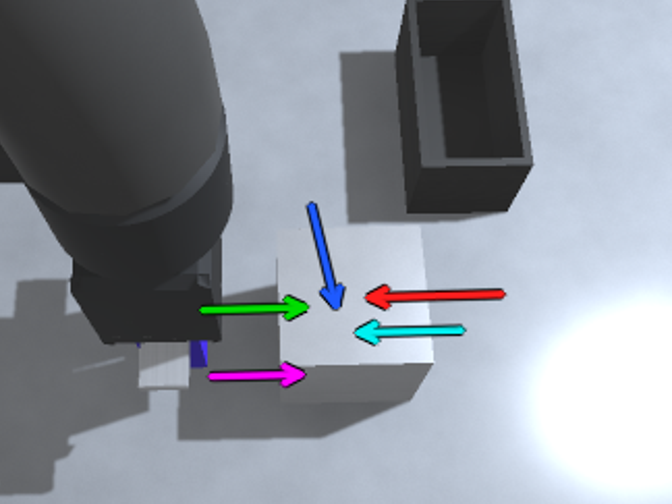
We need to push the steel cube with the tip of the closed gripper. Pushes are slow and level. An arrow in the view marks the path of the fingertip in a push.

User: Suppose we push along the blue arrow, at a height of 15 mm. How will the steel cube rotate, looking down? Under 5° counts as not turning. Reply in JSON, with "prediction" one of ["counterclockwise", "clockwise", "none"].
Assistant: {"prediction": "none"}
